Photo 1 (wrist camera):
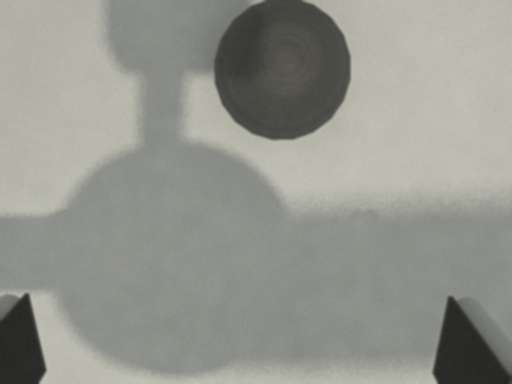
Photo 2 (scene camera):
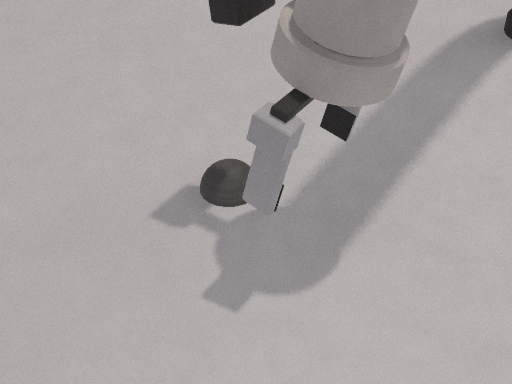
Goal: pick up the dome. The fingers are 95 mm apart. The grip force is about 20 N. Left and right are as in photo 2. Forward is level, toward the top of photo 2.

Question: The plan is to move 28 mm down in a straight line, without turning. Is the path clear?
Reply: Yes.
